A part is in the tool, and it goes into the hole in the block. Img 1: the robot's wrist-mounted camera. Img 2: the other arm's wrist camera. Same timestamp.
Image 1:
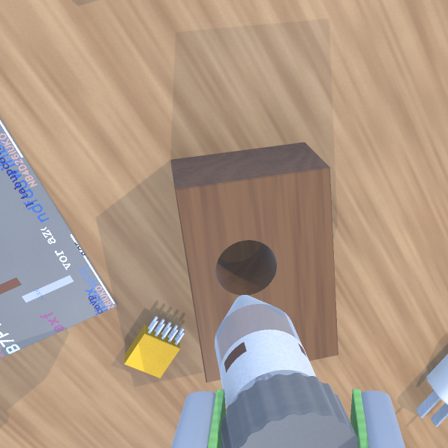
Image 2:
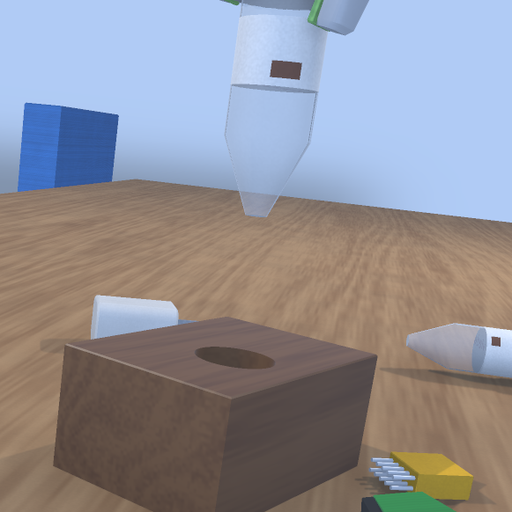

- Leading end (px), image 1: [243, 302]
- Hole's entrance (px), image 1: [246, 268]
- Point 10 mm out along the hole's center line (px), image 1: [250, 280]
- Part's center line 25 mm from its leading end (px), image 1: [258, 348]
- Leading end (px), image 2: [255, 215]
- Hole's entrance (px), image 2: [234, 357]
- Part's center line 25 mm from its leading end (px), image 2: [269, 122]
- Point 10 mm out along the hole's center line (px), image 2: [239, 325]
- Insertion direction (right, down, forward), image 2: [-0.10, 0.97, 0.24]
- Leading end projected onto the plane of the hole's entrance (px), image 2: [233, 368]
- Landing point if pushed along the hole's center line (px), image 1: [226, 245]

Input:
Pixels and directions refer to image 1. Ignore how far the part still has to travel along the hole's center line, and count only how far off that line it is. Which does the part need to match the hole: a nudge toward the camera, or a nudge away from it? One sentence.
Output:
It needs a nudge away from the camera.

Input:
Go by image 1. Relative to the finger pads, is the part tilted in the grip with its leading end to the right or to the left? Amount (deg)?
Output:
13° left

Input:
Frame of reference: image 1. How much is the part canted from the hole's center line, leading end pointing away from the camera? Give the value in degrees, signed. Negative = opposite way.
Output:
0

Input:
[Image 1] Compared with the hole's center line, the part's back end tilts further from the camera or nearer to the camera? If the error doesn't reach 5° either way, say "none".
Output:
none

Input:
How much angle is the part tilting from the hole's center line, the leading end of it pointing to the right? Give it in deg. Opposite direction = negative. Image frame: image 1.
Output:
0

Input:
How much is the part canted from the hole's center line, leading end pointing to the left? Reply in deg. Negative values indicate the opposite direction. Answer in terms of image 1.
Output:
0

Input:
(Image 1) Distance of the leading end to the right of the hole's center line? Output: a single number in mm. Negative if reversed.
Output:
-4.7

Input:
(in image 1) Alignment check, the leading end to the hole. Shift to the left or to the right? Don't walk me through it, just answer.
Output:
Right
